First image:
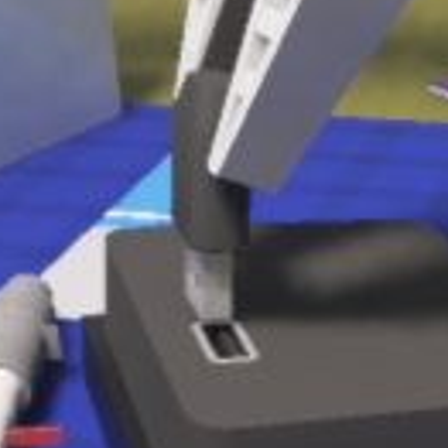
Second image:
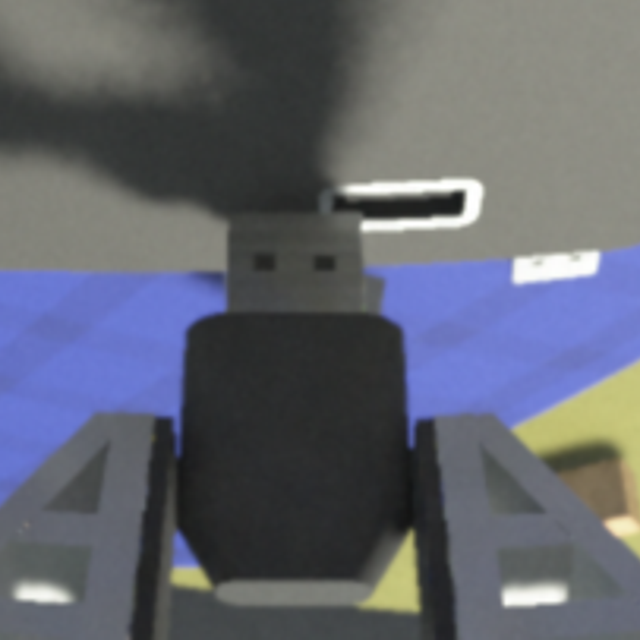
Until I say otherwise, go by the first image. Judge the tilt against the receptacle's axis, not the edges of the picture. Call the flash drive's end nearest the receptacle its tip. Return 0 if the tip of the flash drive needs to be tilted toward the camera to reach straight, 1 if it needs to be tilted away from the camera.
1
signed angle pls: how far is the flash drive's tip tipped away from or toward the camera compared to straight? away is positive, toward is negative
-2°
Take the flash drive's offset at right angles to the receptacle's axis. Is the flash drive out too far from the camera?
Yes
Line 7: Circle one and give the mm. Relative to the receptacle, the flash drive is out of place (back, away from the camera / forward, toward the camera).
Back, away from the camera, 9.3 mm
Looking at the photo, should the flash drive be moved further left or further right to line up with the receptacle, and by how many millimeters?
Further right, 2.6 mm
